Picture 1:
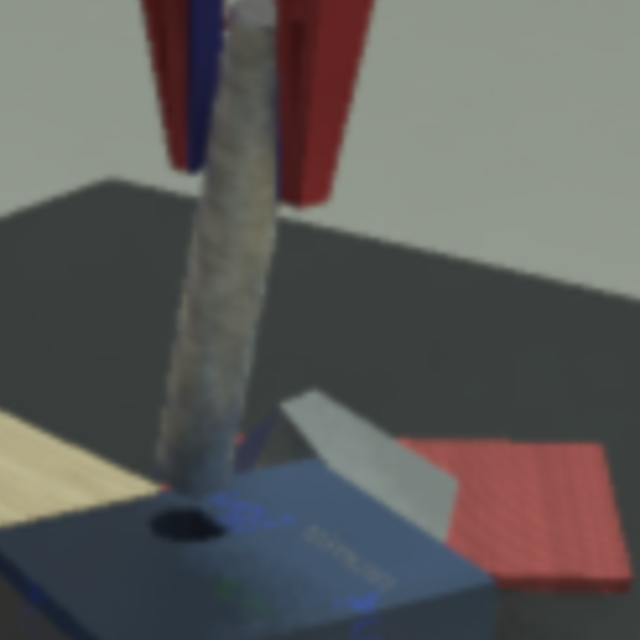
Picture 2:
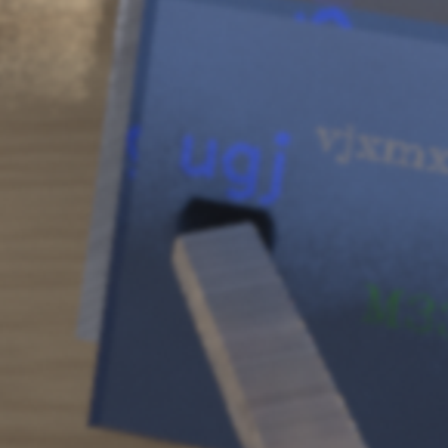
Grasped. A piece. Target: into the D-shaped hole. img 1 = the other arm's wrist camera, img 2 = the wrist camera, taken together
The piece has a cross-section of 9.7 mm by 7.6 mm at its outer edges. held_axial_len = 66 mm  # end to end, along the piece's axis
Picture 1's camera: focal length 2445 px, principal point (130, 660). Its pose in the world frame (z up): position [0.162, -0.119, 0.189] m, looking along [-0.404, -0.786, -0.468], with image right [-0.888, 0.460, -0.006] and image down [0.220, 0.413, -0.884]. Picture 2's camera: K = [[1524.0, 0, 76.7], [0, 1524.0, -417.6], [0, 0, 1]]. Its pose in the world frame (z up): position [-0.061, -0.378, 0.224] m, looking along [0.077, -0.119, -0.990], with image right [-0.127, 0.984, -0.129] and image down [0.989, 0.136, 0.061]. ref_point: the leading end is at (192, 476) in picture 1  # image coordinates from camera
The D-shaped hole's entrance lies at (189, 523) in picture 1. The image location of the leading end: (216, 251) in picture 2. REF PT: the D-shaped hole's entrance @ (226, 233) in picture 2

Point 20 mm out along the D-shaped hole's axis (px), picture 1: (190, 380)
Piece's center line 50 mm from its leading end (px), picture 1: (250, 138)
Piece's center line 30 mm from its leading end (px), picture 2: (294, 427)
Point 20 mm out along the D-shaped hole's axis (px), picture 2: (219, 329)
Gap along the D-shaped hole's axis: 6.1 mm
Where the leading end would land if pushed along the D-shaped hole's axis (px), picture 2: (218, 224)
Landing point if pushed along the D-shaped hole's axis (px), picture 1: (191, 519)
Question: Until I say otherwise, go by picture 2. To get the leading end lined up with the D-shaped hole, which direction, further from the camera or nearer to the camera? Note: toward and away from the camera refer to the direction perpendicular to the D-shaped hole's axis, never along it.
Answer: Further
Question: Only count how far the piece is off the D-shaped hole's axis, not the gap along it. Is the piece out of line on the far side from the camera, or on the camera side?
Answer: On the camera side, 0.9 mm.
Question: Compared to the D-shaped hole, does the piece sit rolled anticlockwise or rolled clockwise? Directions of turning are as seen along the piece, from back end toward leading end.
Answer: Anticlockwise
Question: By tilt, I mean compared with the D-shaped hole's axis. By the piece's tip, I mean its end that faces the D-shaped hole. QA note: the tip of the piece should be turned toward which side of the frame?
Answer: Right
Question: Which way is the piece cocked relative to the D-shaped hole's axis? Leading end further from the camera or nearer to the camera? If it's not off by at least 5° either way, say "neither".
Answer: neither
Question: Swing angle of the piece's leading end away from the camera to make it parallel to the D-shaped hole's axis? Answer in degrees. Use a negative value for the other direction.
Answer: +1.1
